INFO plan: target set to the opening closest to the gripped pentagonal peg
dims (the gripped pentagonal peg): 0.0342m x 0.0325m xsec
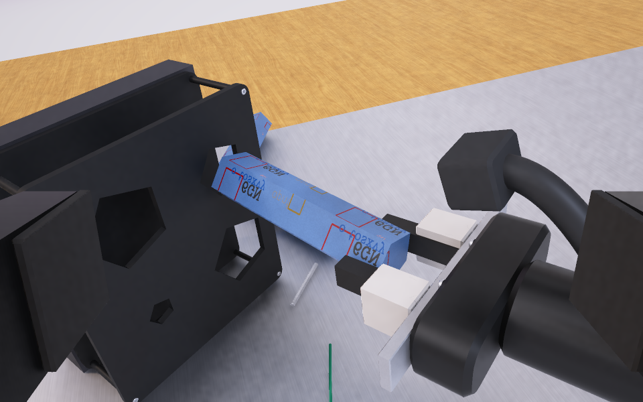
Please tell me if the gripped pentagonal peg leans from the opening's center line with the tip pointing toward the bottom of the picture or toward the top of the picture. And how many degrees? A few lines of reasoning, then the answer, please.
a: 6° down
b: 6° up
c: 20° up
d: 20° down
Tip at (231, 174)
50 mm back along its center line: (286, 203)
If it were straight, that would be at (287, 195)
The difference has a component of 8.0 px toward the bottom of the picture
At about 1.61 px/mm, that's 8.0 / 1.61 = 5.0 mm
Its tail end leans asin(5.0 / 50) = 6° that way, so its tip points toward the top of the picture
Final answer: b
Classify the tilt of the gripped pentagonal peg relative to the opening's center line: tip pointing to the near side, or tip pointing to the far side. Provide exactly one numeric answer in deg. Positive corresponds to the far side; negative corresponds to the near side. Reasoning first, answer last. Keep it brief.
If it were straight, the gripped pentagonal peg would be seen about 46° from end-on
It's seen about 49° from end-on
Its tail end leans 49 - 46 = 3° to the far side, so its tip points to the near side
Final answer: -3
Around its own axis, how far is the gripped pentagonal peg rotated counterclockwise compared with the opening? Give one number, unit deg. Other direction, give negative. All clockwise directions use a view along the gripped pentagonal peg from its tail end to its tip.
0
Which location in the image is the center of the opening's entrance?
(222, 169)
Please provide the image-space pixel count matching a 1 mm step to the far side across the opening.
1.1
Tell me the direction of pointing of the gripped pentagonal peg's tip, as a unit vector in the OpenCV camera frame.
[-0.77, -0.39, 0.50]
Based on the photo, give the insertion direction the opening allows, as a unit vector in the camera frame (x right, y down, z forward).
[-0.78, -0.29, 0.55]
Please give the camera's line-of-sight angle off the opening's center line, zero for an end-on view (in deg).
45°
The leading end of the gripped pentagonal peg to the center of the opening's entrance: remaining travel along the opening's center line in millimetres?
8.9 mm
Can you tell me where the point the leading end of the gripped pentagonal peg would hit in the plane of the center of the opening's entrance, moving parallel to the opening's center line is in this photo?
(222, 170)
